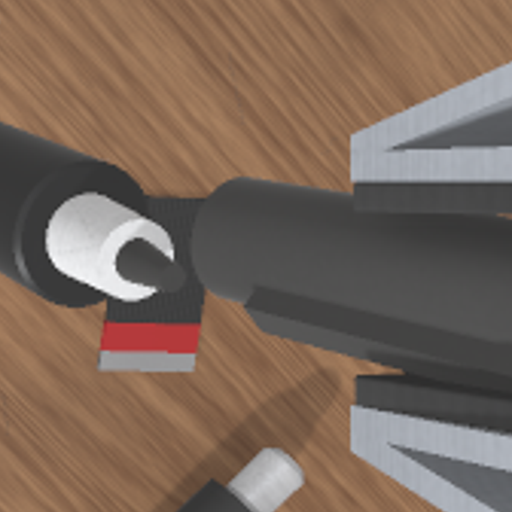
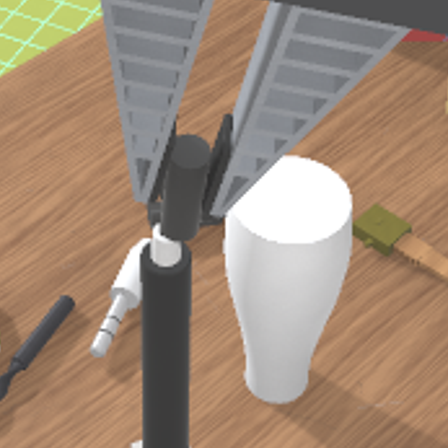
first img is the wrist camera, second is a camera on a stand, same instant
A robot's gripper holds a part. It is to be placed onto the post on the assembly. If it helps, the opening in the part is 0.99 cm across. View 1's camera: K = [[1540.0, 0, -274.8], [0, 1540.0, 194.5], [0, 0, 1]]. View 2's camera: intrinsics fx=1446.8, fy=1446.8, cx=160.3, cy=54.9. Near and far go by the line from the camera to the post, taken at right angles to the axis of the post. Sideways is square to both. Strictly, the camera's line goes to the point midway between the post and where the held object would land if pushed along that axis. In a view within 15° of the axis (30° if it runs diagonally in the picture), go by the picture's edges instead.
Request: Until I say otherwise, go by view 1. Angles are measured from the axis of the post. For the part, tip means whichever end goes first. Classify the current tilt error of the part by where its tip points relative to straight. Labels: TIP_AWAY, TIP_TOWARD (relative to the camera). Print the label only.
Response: TIP_TOWARD

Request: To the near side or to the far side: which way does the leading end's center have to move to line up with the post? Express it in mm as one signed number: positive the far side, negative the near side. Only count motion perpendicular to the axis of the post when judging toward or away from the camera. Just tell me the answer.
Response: -3.5

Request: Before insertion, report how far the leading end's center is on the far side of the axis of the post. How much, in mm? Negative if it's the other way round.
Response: 3.5

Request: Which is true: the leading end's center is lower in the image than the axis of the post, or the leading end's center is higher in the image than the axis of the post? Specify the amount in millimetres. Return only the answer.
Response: higher, 6.0 mm

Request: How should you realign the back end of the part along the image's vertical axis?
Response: Tilt it down

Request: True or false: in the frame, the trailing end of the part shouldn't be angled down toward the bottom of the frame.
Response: False

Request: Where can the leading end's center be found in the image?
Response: (236, 238)

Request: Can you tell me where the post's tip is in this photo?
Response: (172, 278)

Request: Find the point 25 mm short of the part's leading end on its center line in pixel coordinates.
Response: (460, 283)

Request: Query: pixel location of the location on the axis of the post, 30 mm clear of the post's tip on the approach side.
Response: (372, 376)

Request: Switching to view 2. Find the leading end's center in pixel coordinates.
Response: (179, 226)

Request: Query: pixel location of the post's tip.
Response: (166, 215)

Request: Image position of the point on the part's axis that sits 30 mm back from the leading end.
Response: (187, 170)

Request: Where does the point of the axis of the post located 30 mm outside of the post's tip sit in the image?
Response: (166, 144)

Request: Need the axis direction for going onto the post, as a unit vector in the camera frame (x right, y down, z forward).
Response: [0.00, 0.76, 0.65]

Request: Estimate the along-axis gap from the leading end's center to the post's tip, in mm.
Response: 1.5 mm

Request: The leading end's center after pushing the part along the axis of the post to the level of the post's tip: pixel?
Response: (179, 229)

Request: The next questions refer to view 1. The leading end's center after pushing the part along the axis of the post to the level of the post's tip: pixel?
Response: (228, 234)

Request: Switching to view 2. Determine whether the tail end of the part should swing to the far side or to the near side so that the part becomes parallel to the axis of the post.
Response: far side

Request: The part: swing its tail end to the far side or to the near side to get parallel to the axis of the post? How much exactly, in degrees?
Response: far side, 11 degrees
